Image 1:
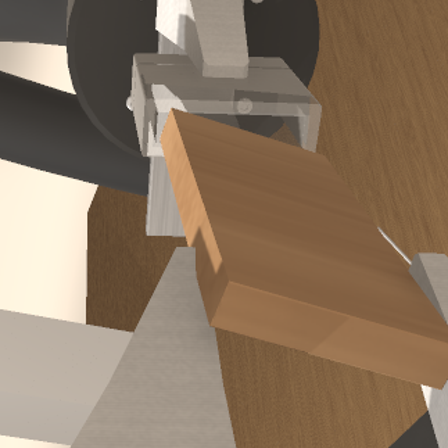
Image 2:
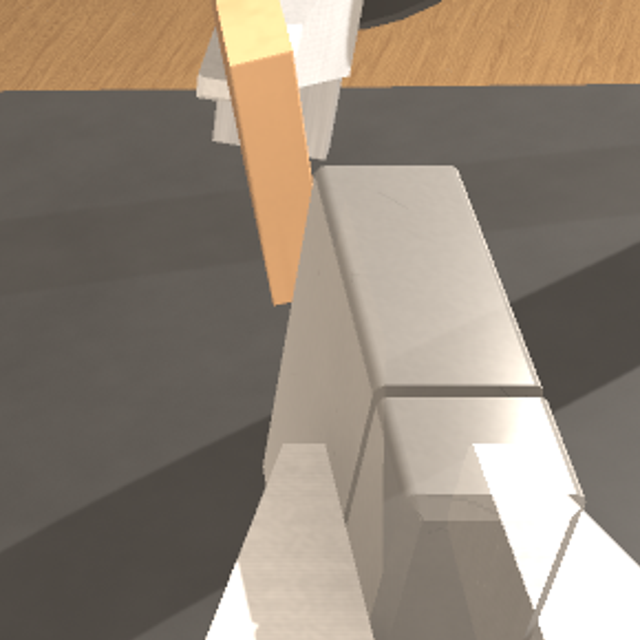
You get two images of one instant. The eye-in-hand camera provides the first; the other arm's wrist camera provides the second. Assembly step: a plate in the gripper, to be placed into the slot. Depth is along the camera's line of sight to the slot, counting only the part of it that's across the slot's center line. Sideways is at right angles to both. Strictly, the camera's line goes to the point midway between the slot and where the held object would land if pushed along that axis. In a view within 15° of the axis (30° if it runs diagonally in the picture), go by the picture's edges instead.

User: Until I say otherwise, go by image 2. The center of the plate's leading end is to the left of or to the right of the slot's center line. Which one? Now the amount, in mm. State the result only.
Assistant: 3.4 mm left

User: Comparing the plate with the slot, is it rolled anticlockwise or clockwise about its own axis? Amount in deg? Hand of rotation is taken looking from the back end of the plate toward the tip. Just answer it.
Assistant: 16° clockwise

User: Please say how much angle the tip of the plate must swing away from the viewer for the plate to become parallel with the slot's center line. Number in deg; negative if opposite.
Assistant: 0

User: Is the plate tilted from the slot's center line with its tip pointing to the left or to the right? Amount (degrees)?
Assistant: 0°

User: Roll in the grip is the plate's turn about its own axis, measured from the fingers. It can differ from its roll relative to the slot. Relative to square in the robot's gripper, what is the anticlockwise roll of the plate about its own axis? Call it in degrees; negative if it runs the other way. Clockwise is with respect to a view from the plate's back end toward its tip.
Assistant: -16

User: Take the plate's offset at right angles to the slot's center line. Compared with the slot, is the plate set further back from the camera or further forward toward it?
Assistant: Further forward
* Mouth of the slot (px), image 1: (231,130)
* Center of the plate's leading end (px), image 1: (242,146)
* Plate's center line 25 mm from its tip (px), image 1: (265,191)
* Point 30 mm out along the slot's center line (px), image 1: (253,176)
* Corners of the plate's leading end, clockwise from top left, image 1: (171,107), (324,155), (310,185), (159,138)
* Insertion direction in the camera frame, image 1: [-0.02, -0.46, 0.89]
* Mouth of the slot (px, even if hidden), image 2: (351,333)
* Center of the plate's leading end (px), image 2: (282,188)
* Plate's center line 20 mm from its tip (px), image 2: (261,98)
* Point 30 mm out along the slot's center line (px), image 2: (310,174)
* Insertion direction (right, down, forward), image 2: [0.00, 0.72, -0.69]
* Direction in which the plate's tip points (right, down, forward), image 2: [0.00, 0.72, -0.69]
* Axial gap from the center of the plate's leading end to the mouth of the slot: 24.4 mm
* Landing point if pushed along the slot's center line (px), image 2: (314,319)
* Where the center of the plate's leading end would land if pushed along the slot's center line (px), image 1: (225,112)

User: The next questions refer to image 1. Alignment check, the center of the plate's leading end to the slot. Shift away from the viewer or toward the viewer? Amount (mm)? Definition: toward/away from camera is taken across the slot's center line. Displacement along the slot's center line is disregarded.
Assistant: 4.6 mm away
